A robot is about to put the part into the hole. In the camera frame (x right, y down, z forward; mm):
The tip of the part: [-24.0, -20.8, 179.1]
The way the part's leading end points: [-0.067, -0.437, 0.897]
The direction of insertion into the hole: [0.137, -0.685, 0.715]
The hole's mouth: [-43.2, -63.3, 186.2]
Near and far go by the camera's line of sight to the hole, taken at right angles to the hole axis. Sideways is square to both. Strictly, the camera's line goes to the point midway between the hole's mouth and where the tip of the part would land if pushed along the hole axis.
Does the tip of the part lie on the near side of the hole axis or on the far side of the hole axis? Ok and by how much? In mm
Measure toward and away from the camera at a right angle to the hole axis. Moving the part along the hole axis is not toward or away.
10 mm to the far side

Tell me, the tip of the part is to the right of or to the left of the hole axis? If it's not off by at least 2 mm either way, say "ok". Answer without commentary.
Right

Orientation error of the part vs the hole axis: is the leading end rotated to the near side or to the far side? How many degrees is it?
21 degrees to the far side

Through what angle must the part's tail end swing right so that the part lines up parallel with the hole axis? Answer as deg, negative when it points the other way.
-1
